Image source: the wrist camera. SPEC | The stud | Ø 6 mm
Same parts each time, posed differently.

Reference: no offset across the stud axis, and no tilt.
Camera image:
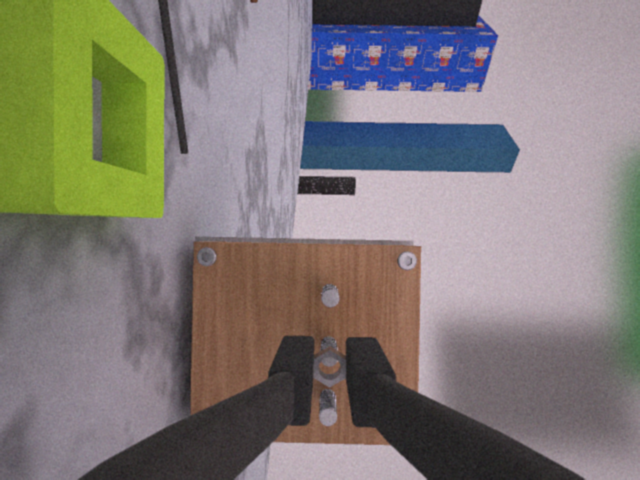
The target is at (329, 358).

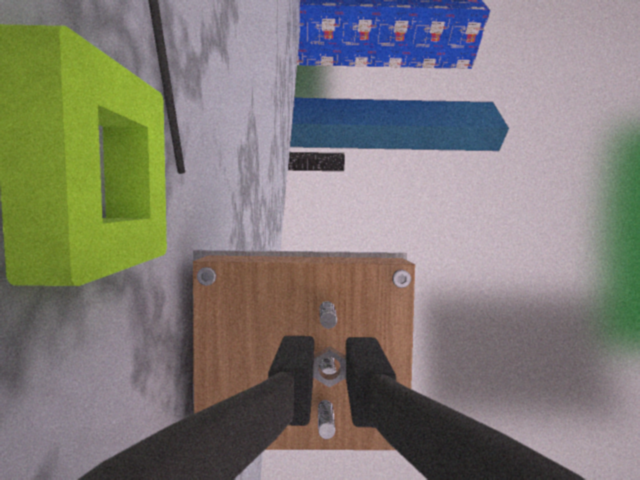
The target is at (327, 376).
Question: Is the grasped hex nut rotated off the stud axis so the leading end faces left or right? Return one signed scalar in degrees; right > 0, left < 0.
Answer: 1.3

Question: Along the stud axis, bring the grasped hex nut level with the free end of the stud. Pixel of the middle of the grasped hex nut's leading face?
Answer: (328, 350)

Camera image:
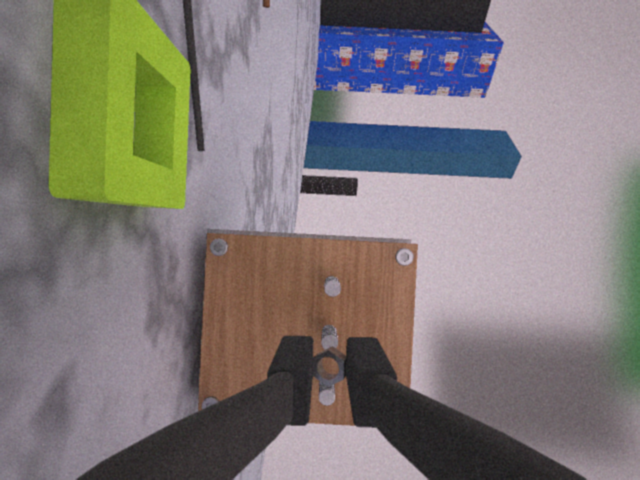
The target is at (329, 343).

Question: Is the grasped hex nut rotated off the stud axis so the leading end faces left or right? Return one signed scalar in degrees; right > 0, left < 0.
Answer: 16.6

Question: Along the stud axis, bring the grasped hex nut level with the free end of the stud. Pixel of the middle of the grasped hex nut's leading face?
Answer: (331, 348)

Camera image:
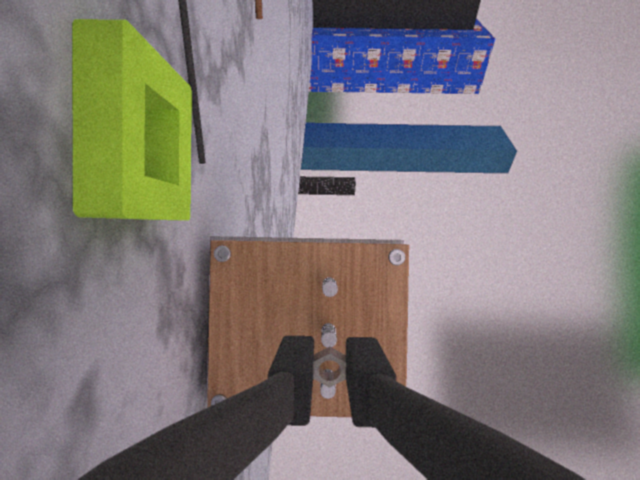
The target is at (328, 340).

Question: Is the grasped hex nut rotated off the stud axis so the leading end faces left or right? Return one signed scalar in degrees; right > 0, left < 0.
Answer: 1.0

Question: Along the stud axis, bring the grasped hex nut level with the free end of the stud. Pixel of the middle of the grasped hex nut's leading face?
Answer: (328, 340)

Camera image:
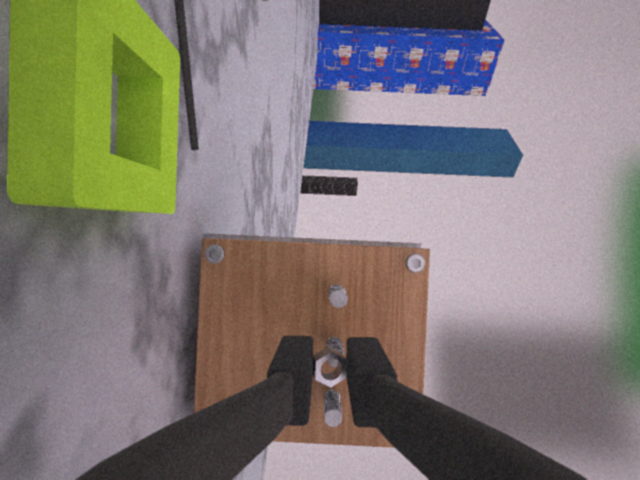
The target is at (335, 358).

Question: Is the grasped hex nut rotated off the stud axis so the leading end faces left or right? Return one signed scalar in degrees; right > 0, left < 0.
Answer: -12.9

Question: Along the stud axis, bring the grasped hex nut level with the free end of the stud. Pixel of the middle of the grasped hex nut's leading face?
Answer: (327, 358)

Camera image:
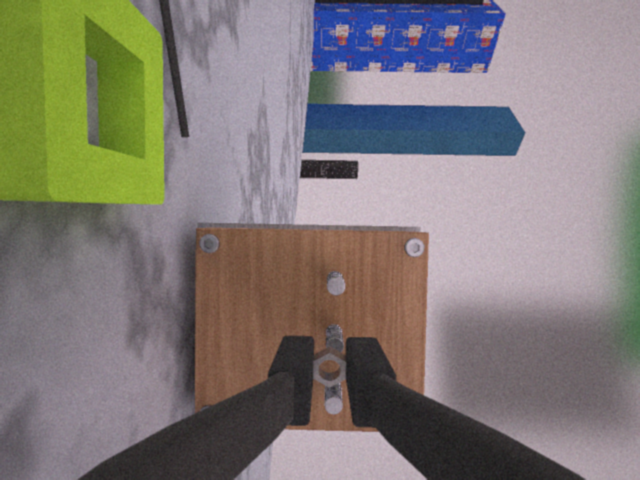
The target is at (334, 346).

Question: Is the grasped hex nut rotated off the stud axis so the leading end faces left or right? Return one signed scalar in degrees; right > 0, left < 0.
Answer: 1.1

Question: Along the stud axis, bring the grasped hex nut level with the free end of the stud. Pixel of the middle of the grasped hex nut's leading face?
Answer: (329, 358)

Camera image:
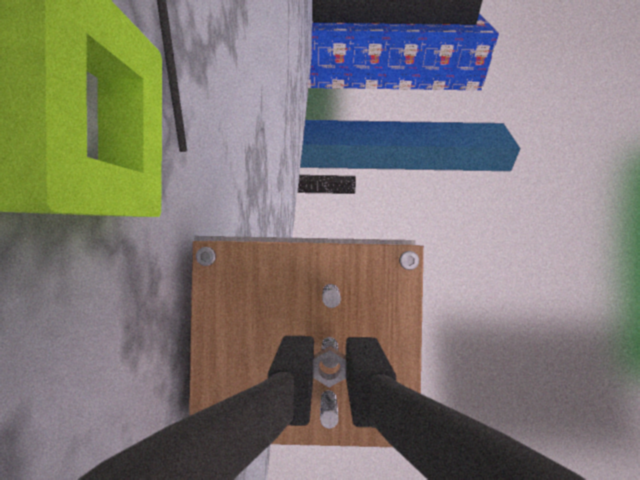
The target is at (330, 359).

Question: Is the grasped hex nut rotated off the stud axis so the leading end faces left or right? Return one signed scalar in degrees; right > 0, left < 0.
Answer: 2.0

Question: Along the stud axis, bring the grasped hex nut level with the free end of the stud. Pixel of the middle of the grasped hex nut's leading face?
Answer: (329, 359)

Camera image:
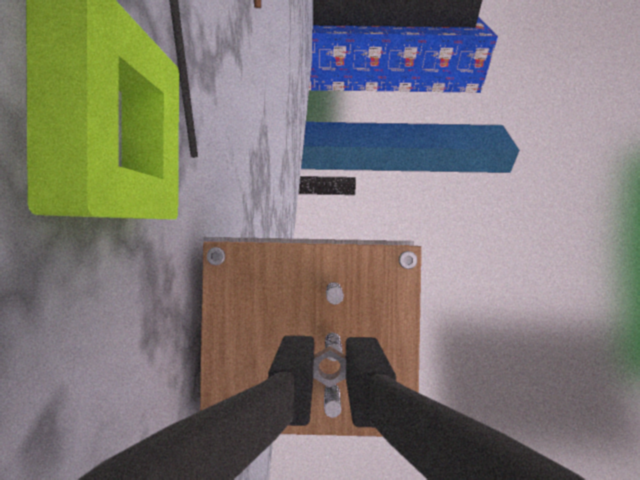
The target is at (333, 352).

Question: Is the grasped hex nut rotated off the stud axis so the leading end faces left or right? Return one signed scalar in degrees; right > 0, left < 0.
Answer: 0.0

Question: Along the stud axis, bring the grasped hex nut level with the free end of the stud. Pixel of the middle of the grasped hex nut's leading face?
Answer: (329, 352)
